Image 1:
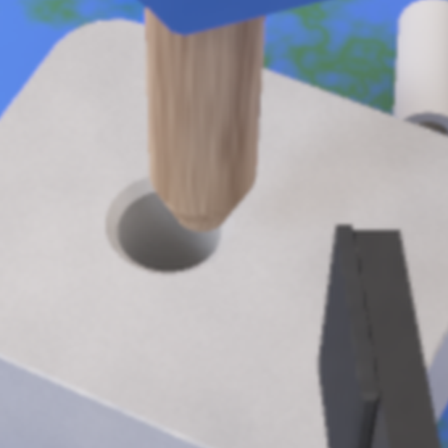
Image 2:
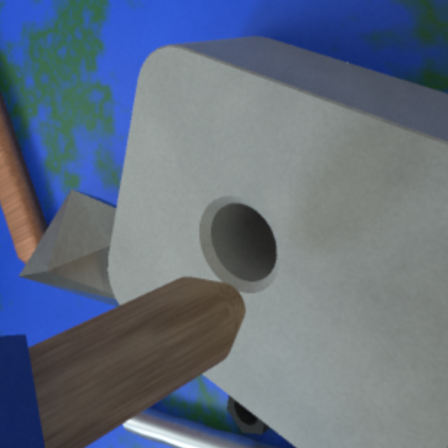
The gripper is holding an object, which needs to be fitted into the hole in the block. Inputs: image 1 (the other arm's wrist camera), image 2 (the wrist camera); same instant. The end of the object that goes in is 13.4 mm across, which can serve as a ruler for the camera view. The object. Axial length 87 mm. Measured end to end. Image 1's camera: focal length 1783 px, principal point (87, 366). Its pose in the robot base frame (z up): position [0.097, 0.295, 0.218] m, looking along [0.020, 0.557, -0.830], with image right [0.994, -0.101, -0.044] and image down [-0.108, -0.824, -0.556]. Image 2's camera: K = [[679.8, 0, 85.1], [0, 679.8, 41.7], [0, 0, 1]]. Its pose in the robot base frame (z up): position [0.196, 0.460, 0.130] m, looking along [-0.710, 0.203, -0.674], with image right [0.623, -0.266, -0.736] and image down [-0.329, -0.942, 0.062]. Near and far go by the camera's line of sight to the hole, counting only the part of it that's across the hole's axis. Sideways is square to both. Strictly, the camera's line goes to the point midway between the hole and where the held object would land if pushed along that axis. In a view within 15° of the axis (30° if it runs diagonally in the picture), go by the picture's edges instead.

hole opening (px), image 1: (169, 223)
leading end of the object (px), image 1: (202, 211)
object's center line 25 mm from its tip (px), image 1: (204, 75)
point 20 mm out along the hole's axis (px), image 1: (168, 123)
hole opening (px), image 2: (237, 244)
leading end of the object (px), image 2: (228, 303)
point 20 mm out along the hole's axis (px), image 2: (164, 277)
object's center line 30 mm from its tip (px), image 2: (95, 375)
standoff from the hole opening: 10.9 mm
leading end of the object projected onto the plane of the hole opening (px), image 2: (265, 283)
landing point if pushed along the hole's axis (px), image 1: (201, 263)

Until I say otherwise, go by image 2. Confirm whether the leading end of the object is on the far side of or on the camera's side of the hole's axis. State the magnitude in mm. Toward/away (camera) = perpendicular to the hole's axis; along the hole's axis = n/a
camera's side, 1.5 mm

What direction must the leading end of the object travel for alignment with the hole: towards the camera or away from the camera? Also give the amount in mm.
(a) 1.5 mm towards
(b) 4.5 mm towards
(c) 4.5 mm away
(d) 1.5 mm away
d

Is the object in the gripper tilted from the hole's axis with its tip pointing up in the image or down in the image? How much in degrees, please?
0°

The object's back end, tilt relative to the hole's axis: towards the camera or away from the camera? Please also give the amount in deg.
0°

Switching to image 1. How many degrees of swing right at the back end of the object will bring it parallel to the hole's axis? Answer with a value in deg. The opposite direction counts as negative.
0
